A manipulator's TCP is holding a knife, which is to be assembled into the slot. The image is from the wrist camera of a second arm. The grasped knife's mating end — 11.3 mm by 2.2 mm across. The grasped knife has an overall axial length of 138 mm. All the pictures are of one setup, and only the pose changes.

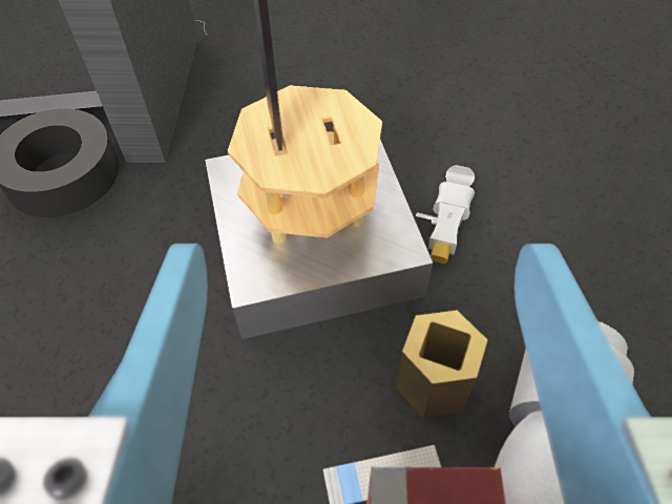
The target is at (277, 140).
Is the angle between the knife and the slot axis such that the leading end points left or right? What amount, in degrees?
0°
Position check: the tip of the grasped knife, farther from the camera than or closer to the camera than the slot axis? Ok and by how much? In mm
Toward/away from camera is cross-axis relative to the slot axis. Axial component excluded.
0 mm
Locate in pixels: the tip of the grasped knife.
(277, 139)

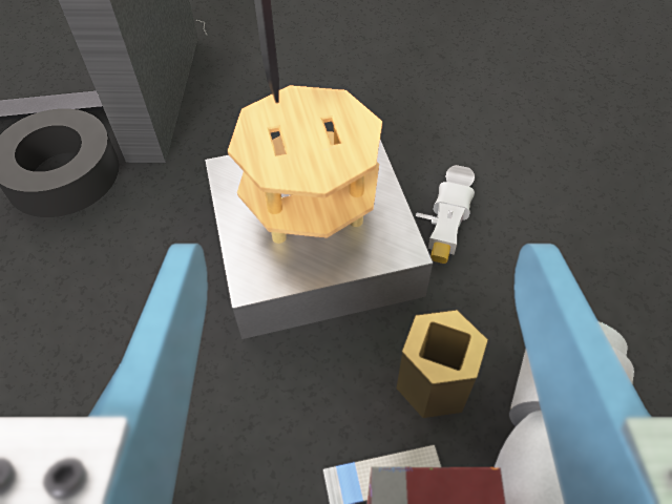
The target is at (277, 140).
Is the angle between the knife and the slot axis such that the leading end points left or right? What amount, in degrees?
0°
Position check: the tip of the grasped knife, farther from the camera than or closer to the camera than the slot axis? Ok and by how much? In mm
4 mm closer
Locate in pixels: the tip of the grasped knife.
(273, 91)

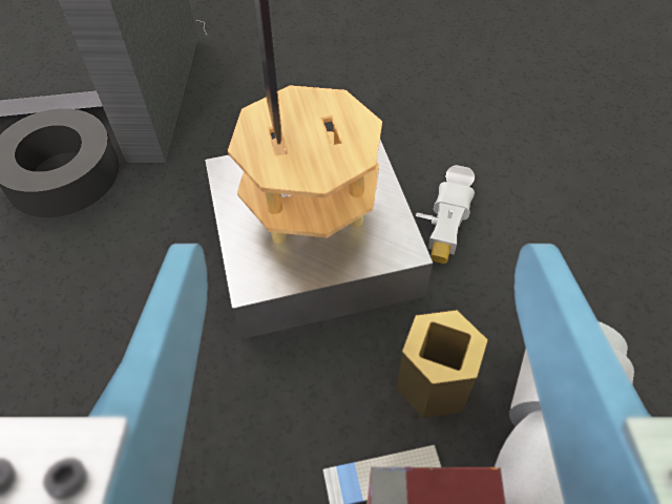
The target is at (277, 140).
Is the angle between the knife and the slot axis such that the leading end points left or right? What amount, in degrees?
1° left
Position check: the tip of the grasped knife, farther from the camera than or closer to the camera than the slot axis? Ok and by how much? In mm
0 mm
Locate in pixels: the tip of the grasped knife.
(276, 133)

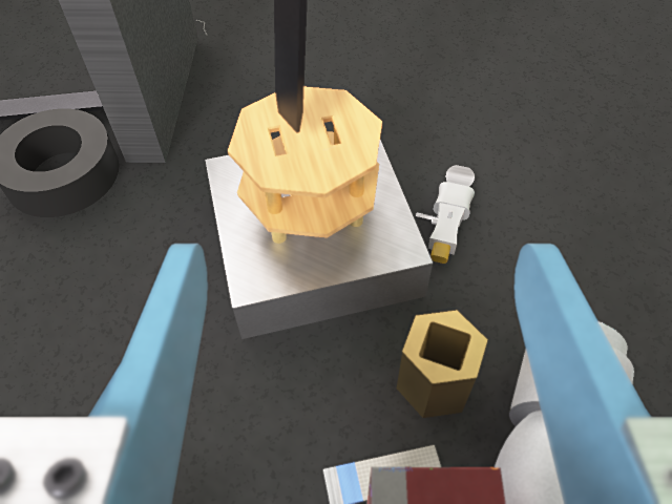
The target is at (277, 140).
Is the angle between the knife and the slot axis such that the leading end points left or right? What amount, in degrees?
4° left
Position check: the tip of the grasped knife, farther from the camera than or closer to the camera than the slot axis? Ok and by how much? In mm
2 mm closer
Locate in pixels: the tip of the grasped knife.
(288, 122)

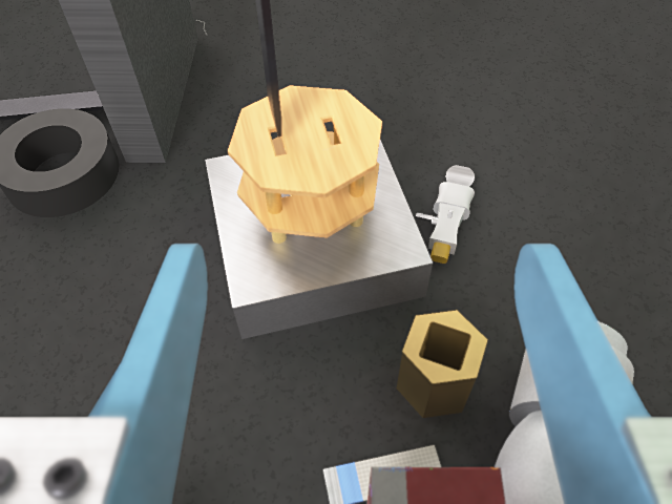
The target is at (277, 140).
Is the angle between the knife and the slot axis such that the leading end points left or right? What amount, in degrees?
0°
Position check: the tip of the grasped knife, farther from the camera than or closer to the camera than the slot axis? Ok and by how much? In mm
3 mm farther
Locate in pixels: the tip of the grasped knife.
(276, 125)

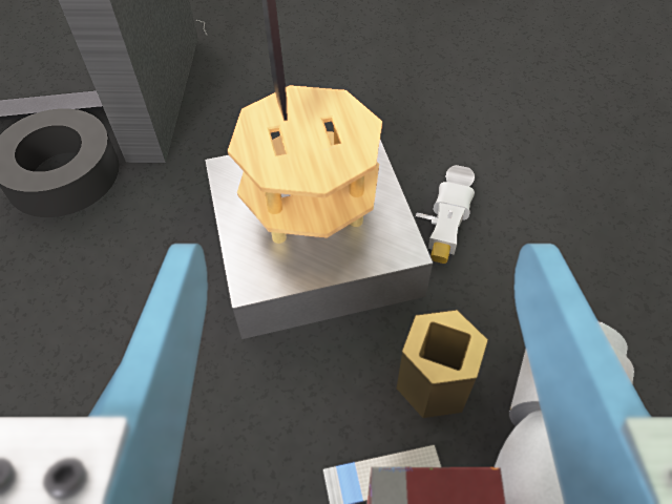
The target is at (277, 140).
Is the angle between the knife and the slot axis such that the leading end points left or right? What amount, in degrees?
1° right
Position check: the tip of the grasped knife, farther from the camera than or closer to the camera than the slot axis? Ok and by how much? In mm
1 mm closer
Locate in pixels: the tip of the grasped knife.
(282, 111)

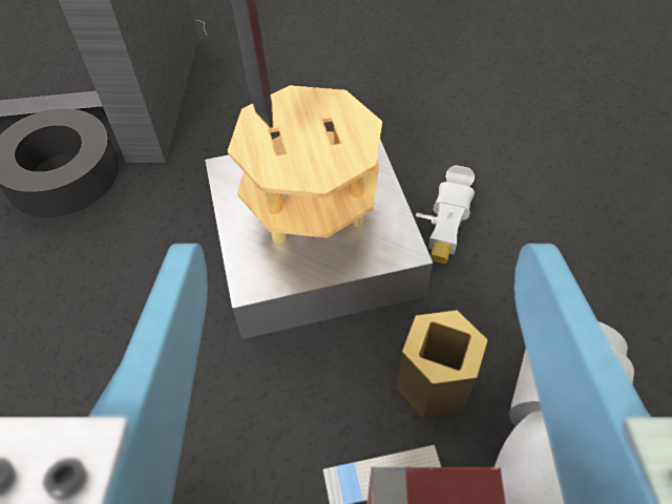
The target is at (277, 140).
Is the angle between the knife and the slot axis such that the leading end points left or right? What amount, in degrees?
2° right
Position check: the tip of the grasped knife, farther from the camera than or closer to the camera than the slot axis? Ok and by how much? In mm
9 mm closer
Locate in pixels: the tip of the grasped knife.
(264, 119)

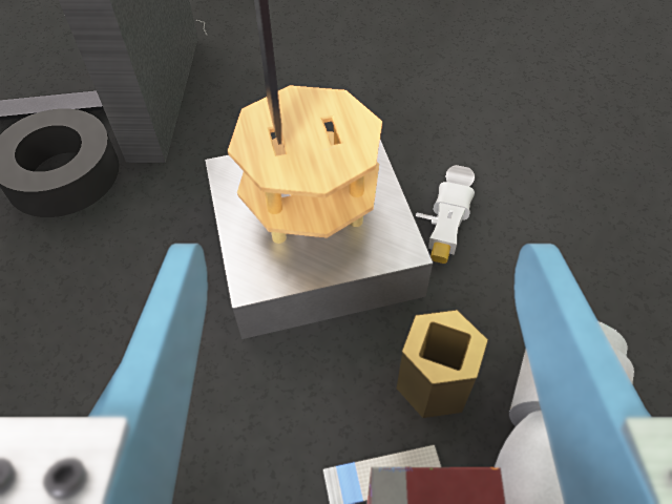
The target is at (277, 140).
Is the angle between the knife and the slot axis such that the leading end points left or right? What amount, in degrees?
0°
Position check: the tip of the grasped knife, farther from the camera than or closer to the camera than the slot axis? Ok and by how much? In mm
0 mm
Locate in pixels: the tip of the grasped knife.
(276, 133)
